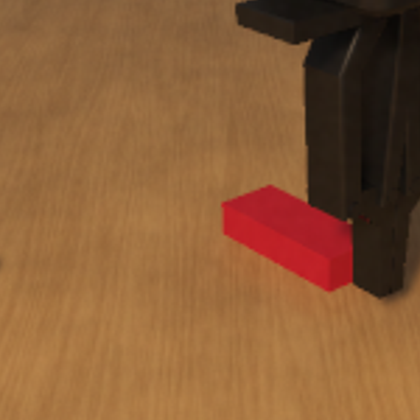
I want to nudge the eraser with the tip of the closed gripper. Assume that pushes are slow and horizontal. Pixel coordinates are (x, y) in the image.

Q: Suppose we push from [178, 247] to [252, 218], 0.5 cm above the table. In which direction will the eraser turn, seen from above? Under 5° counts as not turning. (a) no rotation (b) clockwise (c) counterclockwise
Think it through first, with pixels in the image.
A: In the image, it goes mostly right.
The center of mass is at [298, 235].
The push's line passes above the center of mass.
Pushing right, above the center of mass, turns it clockwise.
Answer: b
